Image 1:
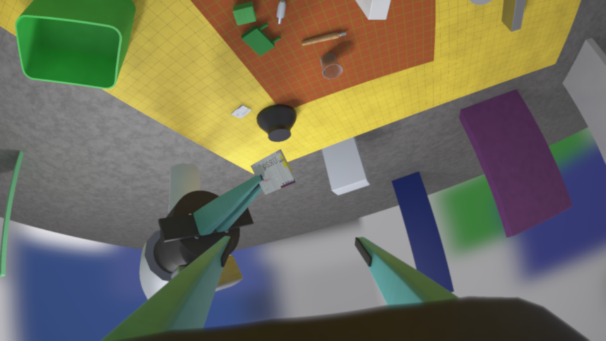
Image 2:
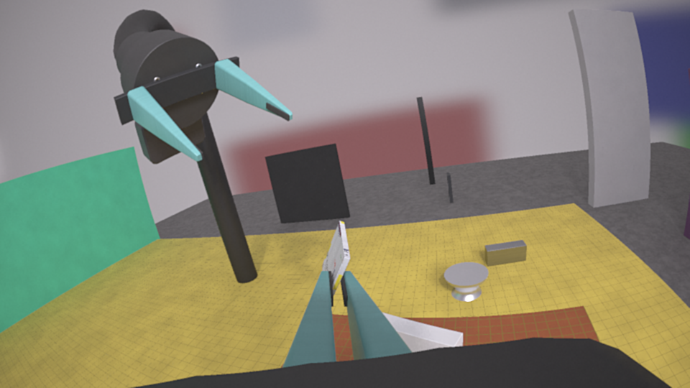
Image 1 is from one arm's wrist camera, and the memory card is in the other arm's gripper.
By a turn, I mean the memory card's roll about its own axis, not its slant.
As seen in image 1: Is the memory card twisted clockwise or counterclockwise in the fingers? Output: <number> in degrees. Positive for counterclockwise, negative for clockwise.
+17.7

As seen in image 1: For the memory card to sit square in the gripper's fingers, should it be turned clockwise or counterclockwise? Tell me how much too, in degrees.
Clockwise, 17.7°
